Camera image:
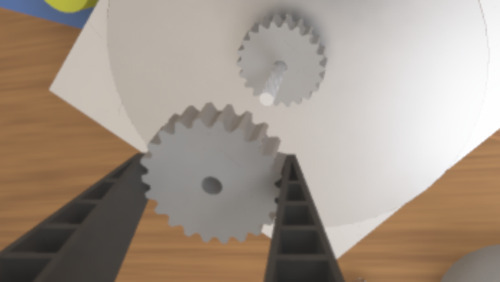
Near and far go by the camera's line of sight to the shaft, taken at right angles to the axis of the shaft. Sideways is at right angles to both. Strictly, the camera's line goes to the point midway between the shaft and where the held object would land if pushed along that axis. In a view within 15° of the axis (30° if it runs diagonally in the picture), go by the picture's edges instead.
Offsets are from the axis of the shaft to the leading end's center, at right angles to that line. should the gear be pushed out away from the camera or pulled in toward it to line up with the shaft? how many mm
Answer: pushed out away from the camera, 8.2 mm

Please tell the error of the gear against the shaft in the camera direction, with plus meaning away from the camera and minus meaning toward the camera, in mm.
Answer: -8.2 mm

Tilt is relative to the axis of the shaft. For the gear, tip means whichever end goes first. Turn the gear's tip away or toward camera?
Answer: toward

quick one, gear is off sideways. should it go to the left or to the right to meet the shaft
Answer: to the right
